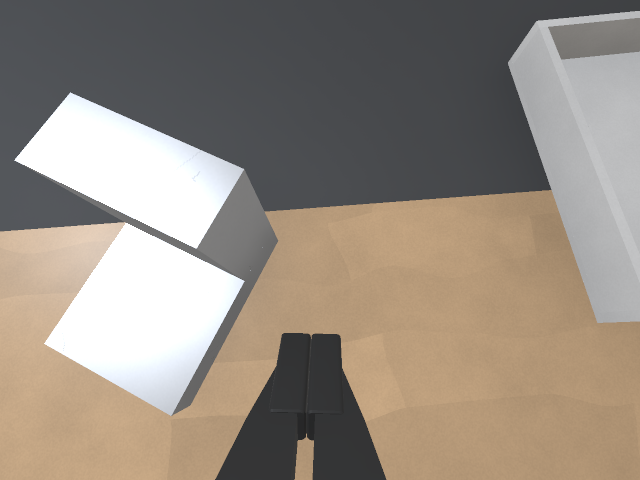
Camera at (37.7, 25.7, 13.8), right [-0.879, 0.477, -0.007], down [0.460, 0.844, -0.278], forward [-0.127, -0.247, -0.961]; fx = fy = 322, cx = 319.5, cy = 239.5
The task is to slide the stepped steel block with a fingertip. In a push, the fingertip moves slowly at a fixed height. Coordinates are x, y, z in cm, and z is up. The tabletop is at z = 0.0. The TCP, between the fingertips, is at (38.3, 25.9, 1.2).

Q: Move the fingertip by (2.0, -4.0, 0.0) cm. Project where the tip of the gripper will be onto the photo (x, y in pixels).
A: (217, 277)

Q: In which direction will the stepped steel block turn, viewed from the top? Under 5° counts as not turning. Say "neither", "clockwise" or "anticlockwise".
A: neither

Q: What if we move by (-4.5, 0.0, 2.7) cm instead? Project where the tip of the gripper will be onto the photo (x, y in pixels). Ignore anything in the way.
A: (438, 276)

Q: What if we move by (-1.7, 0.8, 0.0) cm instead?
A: (361, 344)

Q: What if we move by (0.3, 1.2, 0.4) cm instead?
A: (319, 383)
